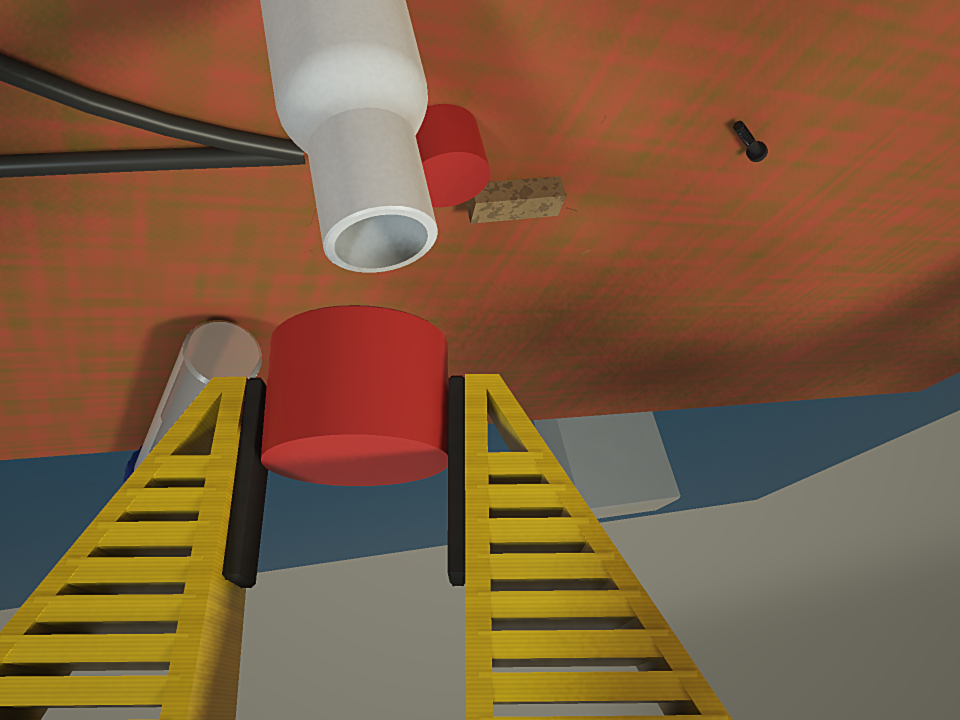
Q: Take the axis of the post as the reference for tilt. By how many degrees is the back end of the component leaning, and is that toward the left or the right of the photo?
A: 11°, toward the left.
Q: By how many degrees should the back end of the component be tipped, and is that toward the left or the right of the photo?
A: 11°, toward the right.
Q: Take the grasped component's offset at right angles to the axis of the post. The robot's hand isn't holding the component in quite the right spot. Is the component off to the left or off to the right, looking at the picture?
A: It's off to the left.
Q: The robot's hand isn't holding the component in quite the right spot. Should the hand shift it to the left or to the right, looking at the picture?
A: It should shift it to the right.
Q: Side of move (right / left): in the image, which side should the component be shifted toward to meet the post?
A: Right
